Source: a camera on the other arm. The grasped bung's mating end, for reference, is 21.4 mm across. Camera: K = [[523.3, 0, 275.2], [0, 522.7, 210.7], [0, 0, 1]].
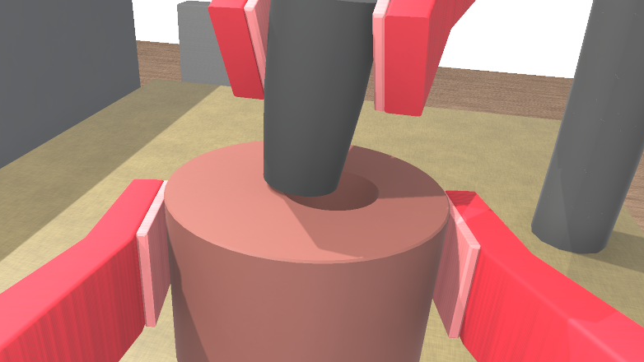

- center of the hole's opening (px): (330, 188)
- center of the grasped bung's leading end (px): (300, 179)
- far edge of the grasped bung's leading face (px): (302, 164)
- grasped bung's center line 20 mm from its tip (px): (313, 95)
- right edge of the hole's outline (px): (379, 191)
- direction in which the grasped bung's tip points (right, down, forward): [-0.11, 0.87, 0.48]
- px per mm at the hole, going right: 4.4
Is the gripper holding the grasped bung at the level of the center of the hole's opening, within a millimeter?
yes
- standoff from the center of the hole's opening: 0.9 mm
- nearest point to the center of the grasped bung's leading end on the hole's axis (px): (330, 184)
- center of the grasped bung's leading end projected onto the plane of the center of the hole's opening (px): (300, 182)
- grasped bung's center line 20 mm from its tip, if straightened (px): (305, 93)
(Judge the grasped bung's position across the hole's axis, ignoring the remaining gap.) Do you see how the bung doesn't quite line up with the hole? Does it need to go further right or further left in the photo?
It needs to go further right.
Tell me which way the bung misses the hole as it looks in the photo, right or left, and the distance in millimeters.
Left, 6.9 millimeters
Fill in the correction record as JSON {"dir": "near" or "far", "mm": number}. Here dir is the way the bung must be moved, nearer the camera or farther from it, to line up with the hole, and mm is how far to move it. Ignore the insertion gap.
{"dir": "near", "mm": 2.1}
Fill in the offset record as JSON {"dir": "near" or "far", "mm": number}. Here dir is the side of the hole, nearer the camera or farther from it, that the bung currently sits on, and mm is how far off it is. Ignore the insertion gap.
{"dir": "far", "mm": 2.1}
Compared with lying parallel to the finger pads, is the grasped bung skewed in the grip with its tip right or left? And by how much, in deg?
left, 6°
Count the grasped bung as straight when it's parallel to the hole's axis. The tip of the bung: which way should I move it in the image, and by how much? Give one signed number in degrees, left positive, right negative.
-5°
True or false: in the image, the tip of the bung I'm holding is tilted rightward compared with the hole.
False
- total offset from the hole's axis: 7.2 mm
